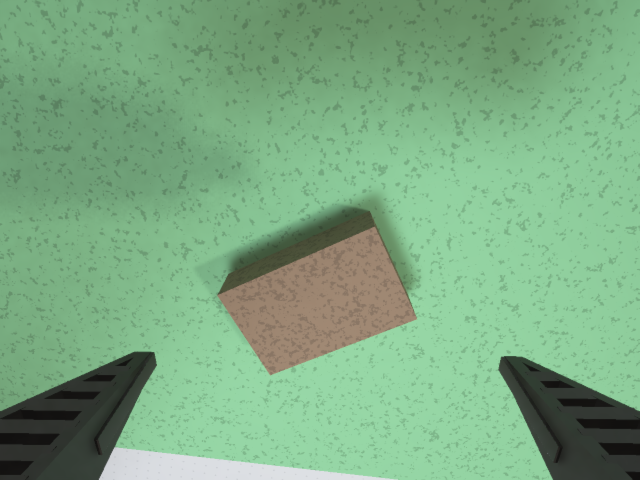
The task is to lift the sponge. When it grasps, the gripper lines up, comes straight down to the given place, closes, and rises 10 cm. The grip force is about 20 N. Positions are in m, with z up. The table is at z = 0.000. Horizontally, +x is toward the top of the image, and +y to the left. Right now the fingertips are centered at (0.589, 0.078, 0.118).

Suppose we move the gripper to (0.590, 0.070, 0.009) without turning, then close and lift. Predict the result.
It slips out as the fingers close.
